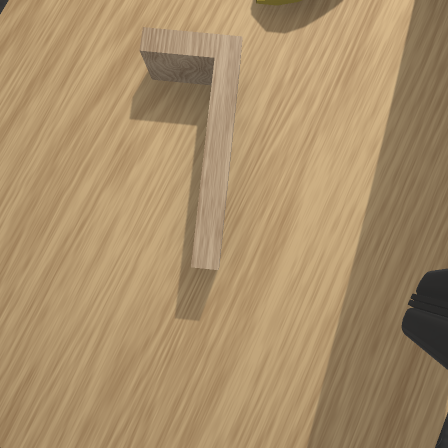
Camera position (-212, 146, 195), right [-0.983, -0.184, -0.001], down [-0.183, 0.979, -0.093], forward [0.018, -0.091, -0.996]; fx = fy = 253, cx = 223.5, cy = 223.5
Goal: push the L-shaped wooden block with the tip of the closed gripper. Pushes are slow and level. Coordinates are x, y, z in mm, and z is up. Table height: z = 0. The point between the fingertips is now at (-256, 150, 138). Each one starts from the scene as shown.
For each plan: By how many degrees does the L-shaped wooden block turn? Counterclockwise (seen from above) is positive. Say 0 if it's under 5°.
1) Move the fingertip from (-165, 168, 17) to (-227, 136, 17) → 20
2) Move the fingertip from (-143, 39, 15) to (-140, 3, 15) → -10
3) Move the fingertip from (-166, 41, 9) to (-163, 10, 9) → 0
